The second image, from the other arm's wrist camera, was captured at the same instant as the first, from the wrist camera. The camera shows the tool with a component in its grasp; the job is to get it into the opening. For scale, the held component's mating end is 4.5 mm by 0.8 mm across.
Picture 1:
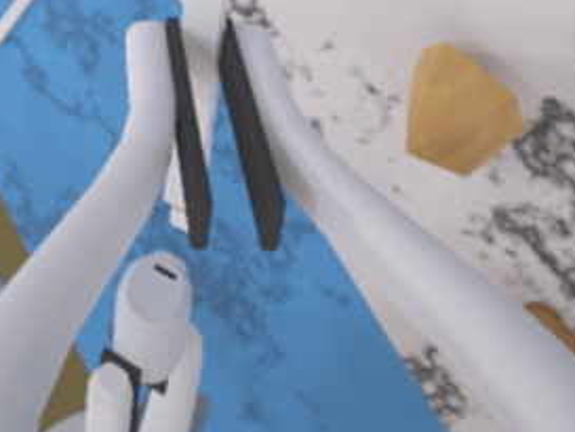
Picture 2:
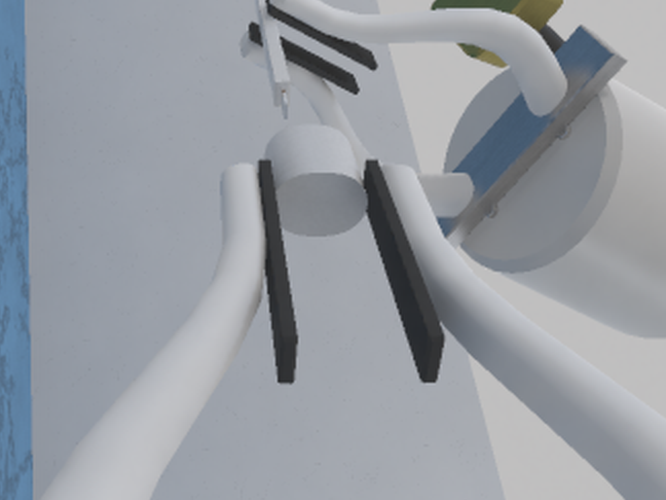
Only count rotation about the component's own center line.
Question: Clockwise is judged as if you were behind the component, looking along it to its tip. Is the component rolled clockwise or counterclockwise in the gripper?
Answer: Clockwise
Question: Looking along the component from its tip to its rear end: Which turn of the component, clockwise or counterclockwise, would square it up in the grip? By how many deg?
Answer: Clockwise, 30.9 degrees
